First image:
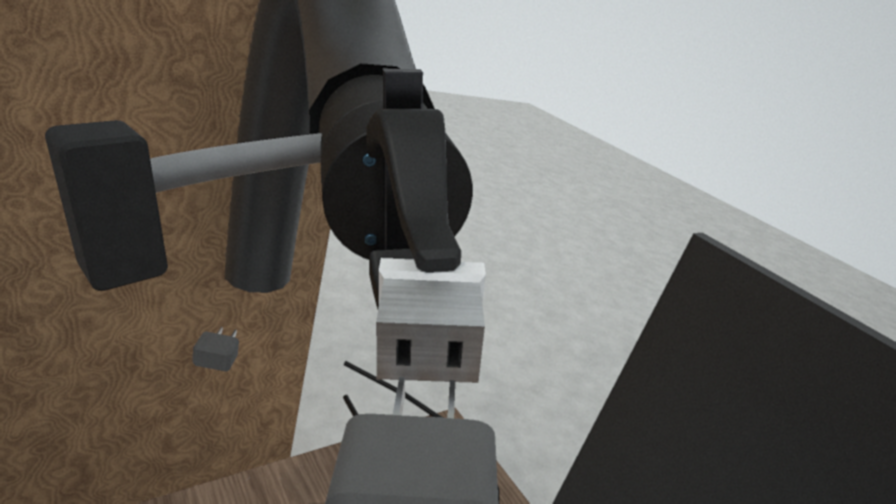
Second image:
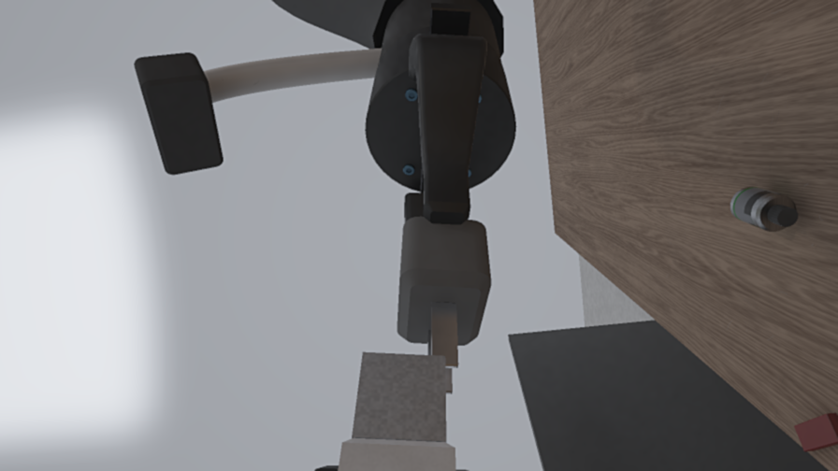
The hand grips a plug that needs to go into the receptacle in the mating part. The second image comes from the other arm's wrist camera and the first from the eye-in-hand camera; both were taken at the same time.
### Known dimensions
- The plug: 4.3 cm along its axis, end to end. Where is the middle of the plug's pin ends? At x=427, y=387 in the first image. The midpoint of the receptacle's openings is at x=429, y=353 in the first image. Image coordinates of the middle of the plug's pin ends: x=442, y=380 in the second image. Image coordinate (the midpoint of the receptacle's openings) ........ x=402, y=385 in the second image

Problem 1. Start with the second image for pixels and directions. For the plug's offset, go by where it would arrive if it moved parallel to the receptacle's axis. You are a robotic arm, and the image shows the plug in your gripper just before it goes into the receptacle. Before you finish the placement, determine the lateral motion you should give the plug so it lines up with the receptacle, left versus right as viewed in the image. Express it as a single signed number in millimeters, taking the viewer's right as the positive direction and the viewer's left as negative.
-9.4 mm

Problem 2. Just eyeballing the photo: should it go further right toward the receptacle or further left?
It should go further left.

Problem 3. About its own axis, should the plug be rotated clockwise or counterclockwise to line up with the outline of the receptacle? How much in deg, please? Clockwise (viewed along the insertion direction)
1° clockwise

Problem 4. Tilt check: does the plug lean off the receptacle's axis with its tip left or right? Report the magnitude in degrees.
0°

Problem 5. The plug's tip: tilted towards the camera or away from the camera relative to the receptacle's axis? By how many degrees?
3° away

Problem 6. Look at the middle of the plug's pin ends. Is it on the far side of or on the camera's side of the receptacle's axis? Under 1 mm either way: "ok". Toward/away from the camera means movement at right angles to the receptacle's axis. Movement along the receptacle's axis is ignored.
ok

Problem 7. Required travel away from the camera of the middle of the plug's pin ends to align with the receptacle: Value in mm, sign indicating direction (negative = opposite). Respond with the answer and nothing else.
-0.2
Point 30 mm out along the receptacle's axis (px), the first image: x=426, y=452
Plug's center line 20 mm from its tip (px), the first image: x=420, y=450
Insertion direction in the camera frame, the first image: [-0.01, -0.50, 0.87]
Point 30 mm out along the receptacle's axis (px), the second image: x=408, y=290
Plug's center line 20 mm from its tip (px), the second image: x=441, y=312
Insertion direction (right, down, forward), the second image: [-0.03, 0.67, -0.74]
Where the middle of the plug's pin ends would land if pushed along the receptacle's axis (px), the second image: x=442, y=387
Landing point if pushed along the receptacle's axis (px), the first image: x=427, y=381

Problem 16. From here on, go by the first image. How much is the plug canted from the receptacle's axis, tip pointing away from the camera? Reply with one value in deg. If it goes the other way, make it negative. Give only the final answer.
0

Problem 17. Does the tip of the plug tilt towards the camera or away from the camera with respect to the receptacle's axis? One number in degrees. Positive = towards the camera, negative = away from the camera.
0

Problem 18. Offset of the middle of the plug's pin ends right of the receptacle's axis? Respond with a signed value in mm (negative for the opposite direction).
-0.2
